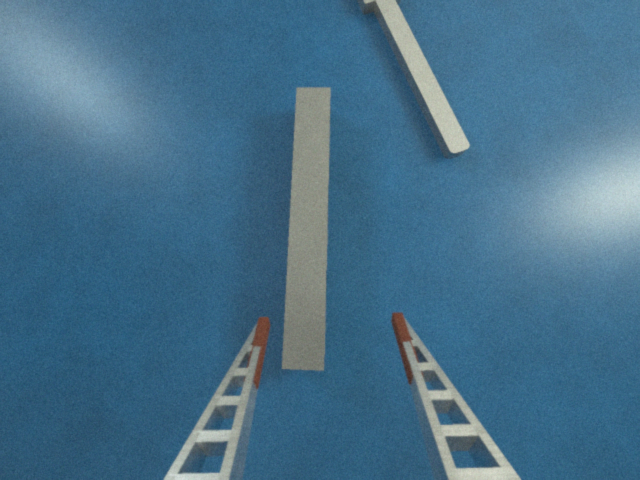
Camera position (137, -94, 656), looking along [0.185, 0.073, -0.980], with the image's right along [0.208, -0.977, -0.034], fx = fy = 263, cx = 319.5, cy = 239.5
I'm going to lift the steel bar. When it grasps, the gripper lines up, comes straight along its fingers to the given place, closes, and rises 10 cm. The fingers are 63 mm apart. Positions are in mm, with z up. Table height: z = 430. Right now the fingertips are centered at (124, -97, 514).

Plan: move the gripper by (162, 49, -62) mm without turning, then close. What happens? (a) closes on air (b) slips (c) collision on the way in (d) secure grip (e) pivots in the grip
e

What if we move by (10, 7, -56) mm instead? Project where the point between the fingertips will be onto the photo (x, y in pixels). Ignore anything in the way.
(322, 295)

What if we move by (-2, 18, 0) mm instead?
(295, 315)
